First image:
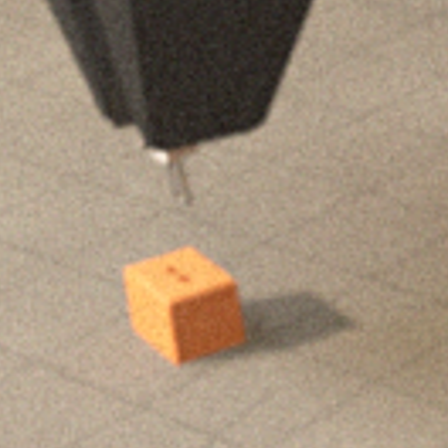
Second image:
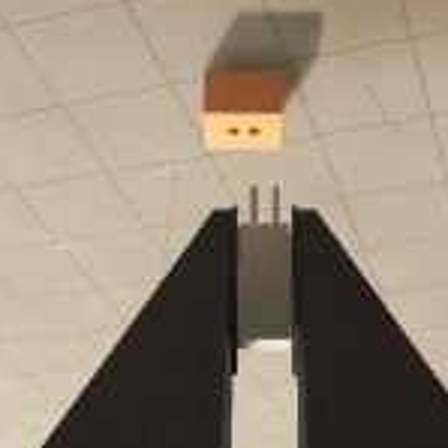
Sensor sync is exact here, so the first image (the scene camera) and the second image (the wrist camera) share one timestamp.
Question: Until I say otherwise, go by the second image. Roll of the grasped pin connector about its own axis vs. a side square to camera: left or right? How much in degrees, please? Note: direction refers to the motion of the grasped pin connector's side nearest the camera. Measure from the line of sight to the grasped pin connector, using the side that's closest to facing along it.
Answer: Can't tell exactly from this view: somewhere between 29 degrees left and 10 degrees right. A closer look or another angle would help.
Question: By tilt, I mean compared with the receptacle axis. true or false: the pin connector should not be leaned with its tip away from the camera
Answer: false
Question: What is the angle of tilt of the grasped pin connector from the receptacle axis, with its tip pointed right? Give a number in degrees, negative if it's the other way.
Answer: 0
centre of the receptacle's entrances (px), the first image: (179,273)
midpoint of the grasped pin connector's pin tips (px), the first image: (181,201)
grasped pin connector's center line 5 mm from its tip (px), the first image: (173,166)
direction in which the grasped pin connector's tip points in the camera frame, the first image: [0.11, 0.87, 0.48]
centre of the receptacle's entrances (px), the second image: (244,131)
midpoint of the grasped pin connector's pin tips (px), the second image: (264,188)
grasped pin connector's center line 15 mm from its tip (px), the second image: (264,272)
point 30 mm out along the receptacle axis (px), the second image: (241,287)
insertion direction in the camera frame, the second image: [0.00, -0.74, 0.67]
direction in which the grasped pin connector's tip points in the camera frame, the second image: [0.00, -0.79, 0.61]
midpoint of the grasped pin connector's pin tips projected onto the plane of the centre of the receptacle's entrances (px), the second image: (264,130)
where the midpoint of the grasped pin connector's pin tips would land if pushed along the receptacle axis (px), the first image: (193,282)
